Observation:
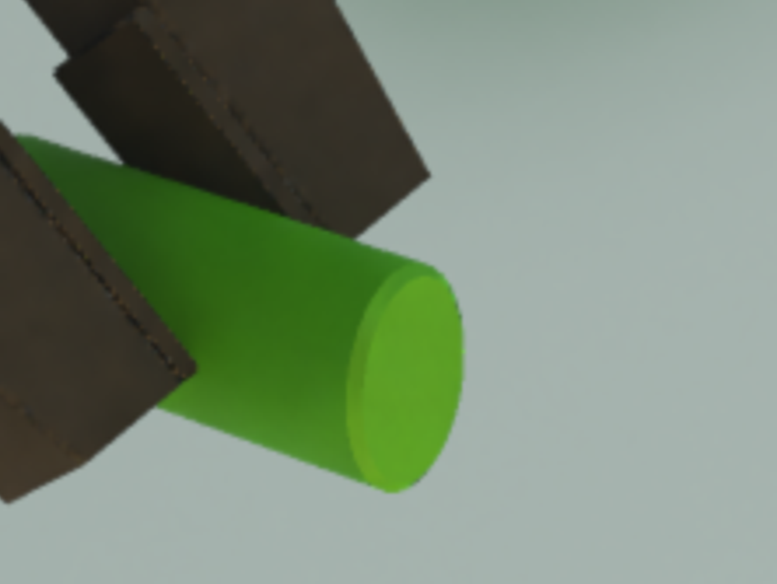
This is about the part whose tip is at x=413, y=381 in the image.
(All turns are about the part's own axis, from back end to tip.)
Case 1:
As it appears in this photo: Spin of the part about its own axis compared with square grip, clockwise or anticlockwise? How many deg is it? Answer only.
clockwise, 31°
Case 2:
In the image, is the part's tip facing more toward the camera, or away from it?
toward
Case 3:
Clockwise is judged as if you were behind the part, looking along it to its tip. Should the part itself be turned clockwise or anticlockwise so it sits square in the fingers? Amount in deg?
clockwise, 31°
